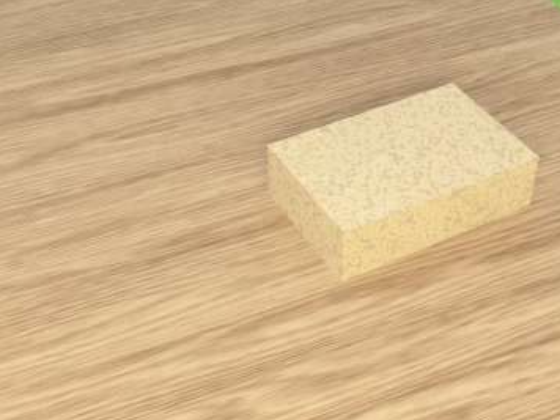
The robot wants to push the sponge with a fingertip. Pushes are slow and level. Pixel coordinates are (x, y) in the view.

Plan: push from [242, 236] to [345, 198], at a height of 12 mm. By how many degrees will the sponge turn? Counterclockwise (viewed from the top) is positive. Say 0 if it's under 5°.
0
